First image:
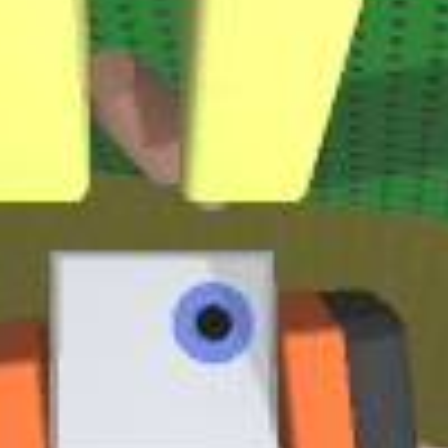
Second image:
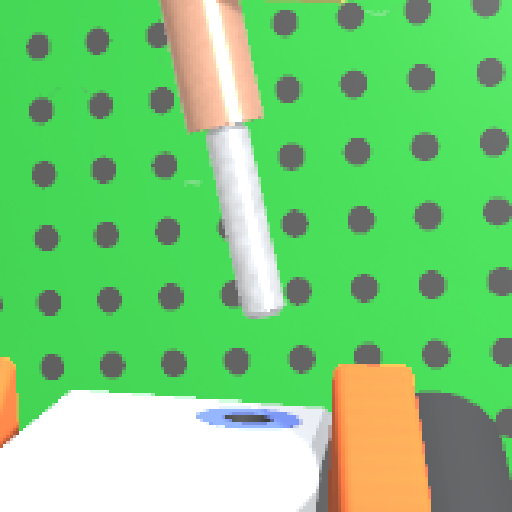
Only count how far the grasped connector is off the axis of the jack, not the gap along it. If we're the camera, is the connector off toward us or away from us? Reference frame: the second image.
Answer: away from us
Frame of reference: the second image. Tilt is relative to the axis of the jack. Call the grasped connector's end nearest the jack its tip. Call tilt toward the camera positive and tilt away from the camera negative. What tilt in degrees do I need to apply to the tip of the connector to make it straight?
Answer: -2.0°
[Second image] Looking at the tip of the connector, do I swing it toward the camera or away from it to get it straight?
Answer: Away
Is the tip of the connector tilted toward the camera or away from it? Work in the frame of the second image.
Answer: toward
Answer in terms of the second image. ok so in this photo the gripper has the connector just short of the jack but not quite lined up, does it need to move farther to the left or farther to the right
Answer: farther to the left
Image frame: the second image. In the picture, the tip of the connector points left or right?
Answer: right
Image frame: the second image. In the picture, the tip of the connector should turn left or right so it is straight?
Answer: left
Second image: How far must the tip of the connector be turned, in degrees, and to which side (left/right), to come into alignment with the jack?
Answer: 14.8 degrees, left
